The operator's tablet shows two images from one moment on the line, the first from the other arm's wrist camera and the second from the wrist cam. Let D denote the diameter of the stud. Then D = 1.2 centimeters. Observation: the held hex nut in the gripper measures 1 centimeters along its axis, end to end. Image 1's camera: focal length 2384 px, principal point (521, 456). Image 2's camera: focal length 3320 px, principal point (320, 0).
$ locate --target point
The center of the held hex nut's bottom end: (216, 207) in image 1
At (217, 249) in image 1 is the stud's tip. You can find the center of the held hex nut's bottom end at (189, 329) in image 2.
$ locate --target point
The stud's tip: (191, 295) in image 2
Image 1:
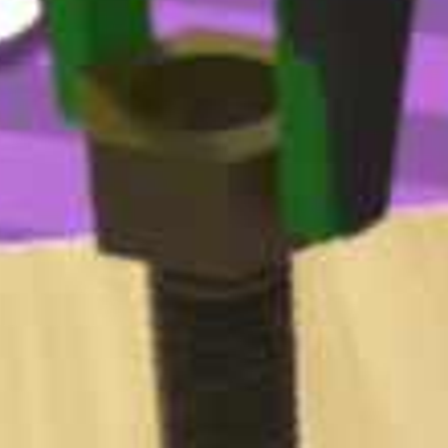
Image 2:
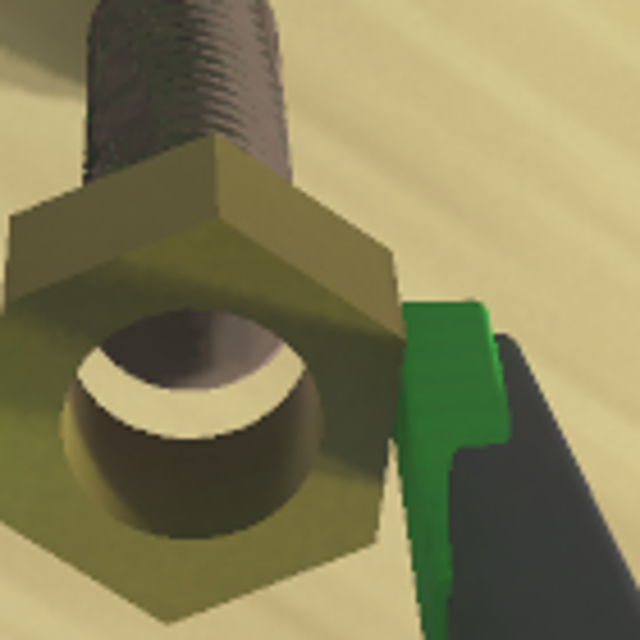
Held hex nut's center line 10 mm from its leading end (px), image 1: (209, 93)
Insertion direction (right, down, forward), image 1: [-0.03, 0.80, 0.60]
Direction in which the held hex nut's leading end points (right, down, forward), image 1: [-0.03, 0.80, 0.60]
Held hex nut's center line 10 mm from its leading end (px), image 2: (192, 424)
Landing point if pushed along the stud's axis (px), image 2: (188, 295)
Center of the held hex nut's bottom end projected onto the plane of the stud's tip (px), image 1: (218, 250)

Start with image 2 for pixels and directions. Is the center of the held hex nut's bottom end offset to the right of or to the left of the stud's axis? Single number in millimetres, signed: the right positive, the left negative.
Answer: -0.1

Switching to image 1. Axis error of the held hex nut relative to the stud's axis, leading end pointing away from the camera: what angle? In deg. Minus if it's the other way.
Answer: 0
